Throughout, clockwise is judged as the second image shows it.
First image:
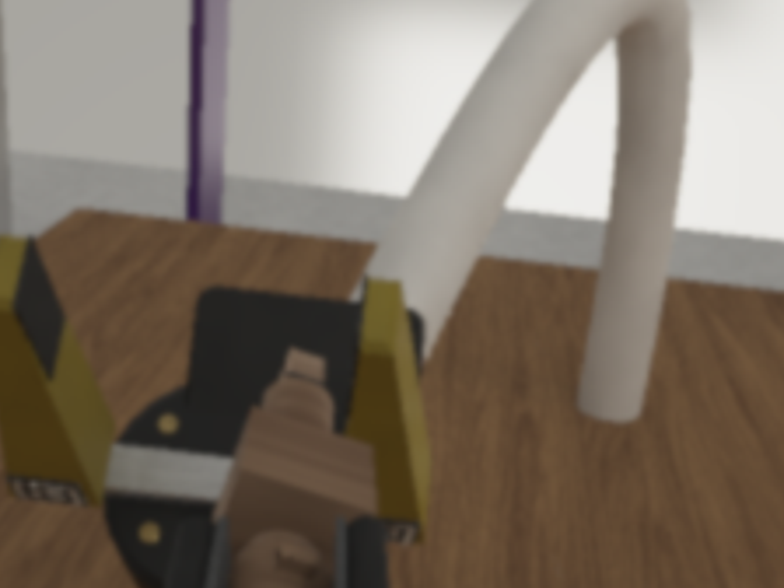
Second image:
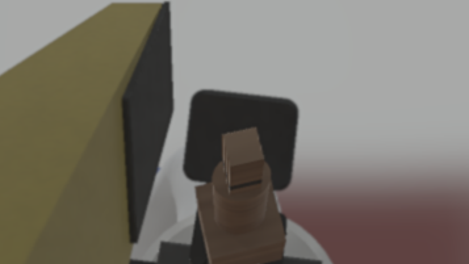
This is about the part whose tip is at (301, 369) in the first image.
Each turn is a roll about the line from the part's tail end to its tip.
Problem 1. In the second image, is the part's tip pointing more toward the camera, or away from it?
Toward

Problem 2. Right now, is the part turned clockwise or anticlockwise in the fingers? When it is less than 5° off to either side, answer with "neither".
Anticlockwise
